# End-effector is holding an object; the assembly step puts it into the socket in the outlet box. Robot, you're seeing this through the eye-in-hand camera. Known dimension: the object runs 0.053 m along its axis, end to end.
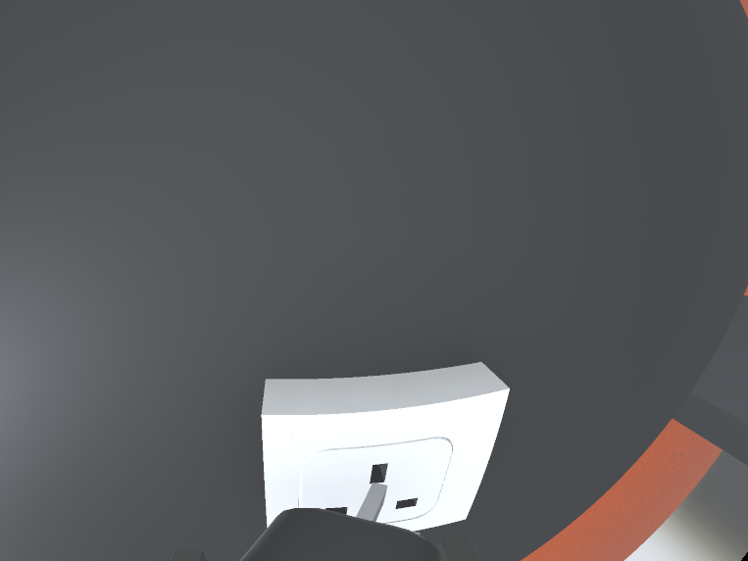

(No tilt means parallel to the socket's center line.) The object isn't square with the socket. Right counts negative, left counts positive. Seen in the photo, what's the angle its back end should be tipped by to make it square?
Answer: -27°

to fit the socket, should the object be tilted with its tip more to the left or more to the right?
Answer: left

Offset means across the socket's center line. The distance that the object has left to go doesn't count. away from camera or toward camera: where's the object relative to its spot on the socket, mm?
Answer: toward camera, 2 mm

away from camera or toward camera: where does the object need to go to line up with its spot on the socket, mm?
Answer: away from camera, 2 mm

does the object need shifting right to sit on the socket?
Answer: yes

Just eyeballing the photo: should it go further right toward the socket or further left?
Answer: It should go further right.

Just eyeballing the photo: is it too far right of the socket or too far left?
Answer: It's too far left.
